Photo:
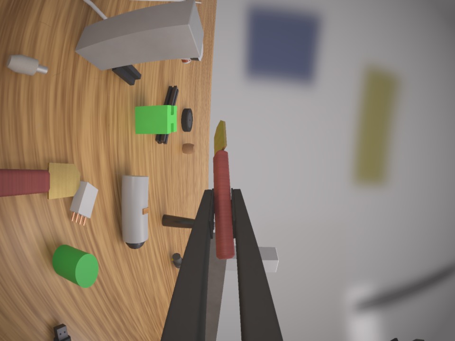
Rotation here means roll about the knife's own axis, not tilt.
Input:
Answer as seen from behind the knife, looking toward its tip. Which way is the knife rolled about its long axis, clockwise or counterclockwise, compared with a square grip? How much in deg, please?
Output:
clockwise, 22 deg
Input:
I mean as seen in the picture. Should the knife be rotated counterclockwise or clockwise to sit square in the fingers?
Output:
counterclockwise
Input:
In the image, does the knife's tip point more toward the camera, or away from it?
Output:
away
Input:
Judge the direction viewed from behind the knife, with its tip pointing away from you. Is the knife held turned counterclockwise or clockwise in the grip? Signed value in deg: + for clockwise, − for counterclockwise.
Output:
22
